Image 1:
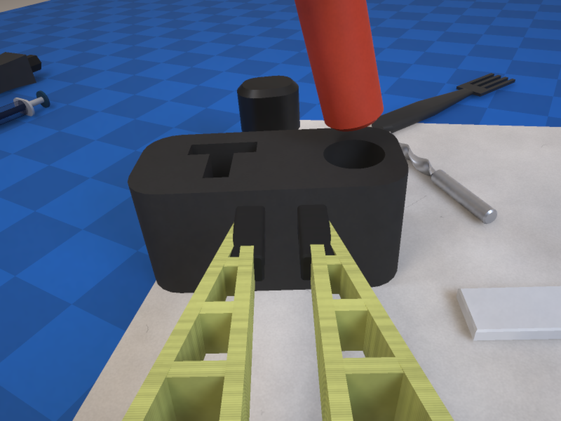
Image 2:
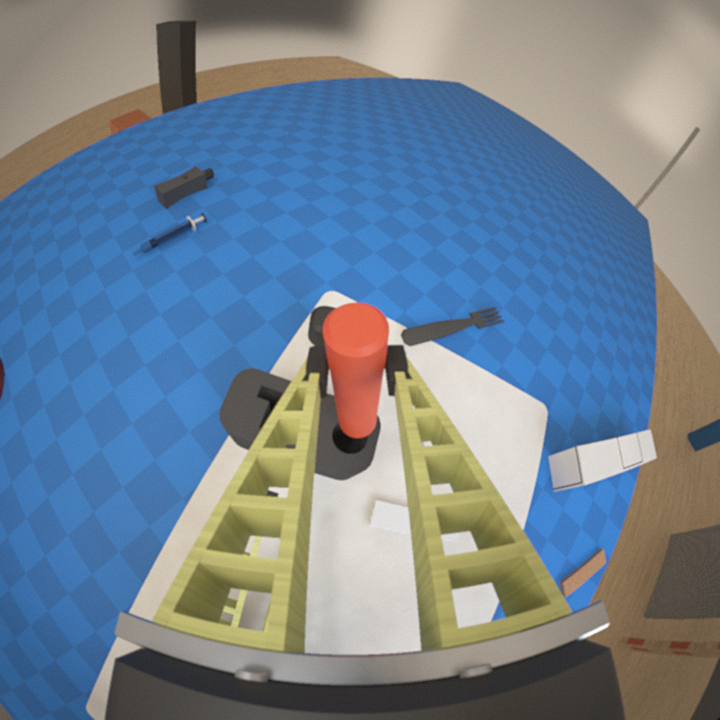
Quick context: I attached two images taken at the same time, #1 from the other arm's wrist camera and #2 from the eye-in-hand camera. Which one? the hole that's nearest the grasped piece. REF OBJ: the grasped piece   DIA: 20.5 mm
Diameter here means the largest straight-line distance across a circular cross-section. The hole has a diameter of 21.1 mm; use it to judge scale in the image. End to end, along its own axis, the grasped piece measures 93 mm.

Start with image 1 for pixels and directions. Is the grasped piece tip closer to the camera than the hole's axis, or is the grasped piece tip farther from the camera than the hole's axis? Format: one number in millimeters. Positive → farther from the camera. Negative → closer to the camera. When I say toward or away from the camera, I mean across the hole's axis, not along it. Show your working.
Image 1: leading end at x=354, y=119, hole at x=353, y=153
Image 2: leading end at x=357, y=421, hole at x=350, y=436
Let g be the gap along the axis, d the offset away from image 1's camera, and s the offset to the right in image 1
s ≈ -0.2 mm
In image 1 it looks 11.7 mm out along the axis: 0.88 g + 0.47 d = 11.7
In image 2 it looks 9.3 mm out along the axis: 0.29 g + 0.92 d + 0.27 s = 9.3
Solving: g = 9.5 mm, d = 7.2 mm
So: 7.2

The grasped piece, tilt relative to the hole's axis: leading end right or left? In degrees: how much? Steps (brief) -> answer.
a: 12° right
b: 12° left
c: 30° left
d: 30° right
Leading end at x=354, y=119
30 mm back along its center line: x=336, y=32
If it were straight, that would be at x=357, y=28
The difference has a component of 20.7 px left
At about 3.27 px/mm, that's 20.7 / 3.27 = 6.3 mm
Its back end leans asin(6.3 / 30) = 12° that way, so its leading end points right
So: a

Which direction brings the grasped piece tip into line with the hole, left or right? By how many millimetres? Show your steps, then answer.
Leading end at x=354, y=119, hole at x=353, y=153
Gap along the axis ≈ 9.4 mm
Pushed straight in, it lands at x=353, y=144
Its miss has a component of 0.6 px left
Scale that way ≈ 2.88 px/mm
Offset = 0.6 / 2.88 = 0.2 mm
So: right, 0.2 mm
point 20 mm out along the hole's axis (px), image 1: x=355, y=98
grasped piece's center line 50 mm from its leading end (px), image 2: x=357, y=384
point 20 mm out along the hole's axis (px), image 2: x=357, y=427
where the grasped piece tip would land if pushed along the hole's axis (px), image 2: x=354, y=425

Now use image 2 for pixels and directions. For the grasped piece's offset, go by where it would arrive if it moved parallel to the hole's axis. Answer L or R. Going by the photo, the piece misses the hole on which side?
R
